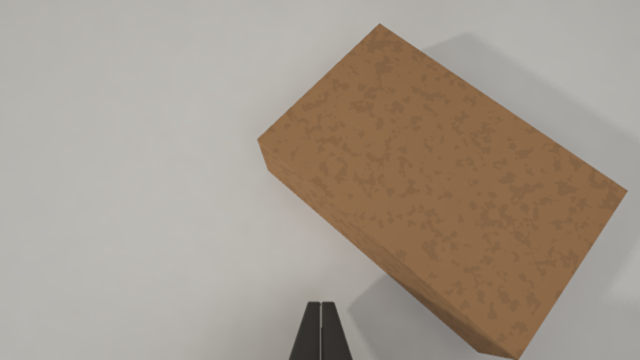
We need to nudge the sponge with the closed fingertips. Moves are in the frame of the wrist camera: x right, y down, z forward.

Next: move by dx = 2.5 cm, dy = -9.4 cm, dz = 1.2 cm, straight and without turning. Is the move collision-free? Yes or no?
No

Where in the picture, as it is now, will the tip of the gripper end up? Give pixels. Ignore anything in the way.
(390, 32)

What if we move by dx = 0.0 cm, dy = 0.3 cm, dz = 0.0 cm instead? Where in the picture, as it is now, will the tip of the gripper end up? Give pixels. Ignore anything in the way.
(320, 320)

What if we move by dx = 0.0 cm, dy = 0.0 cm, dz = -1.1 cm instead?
(321, 323)
